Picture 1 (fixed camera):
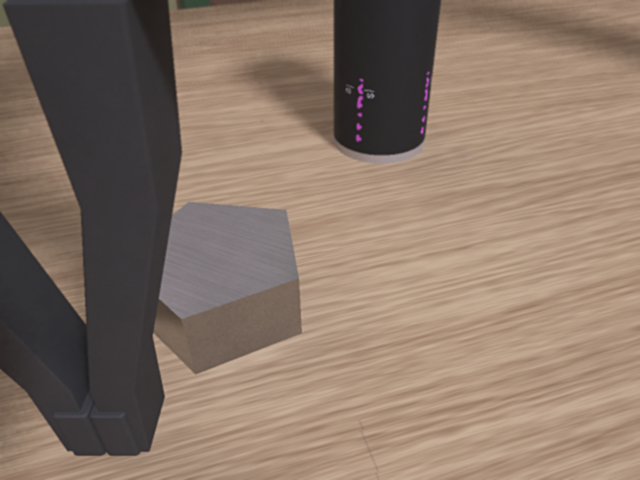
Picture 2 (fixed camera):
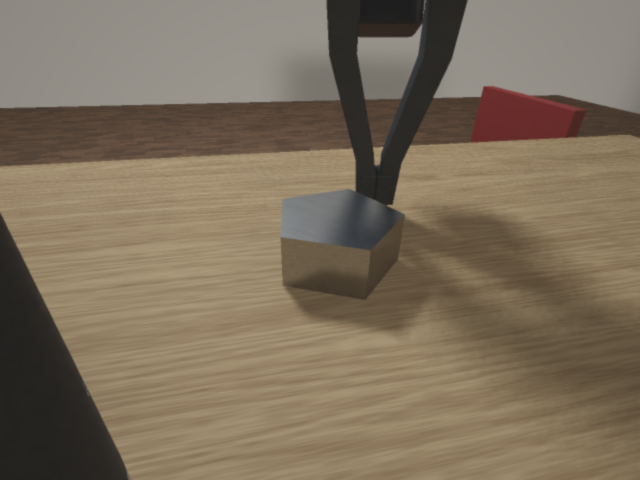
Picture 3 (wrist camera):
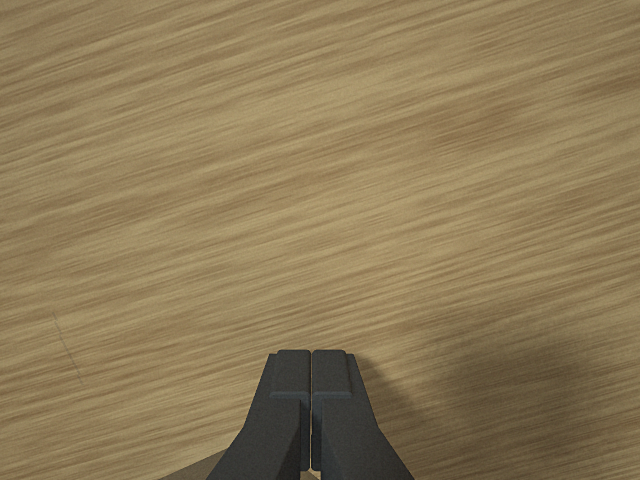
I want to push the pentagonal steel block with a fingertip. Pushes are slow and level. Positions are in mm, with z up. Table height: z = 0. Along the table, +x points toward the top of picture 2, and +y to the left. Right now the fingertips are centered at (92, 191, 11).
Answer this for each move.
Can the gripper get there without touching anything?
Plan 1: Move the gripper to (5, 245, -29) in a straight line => No
